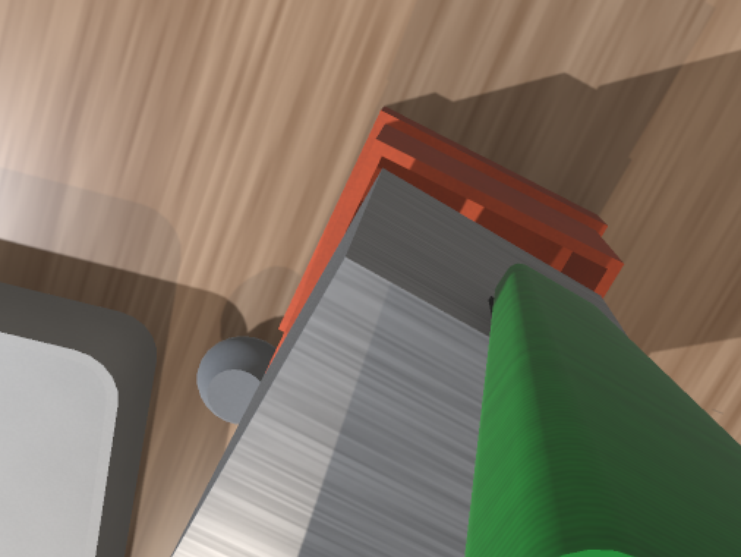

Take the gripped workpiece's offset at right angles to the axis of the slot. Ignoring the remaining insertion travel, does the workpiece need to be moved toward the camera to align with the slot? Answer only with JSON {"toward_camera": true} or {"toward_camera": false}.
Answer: {"toward_camera": true}
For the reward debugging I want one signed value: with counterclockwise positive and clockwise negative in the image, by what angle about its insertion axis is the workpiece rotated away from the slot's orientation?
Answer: -4°
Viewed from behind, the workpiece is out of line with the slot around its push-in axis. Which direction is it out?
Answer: Clockwise
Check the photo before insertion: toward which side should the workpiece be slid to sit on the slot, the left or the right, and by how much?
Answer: The right, 1.9 mm
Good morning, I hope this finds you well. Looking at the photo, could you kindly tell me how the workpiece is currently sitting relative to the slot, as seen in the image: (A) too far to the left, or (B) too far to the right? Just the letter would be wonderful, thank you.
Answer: A
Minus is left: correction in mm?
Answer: 1.9 mm
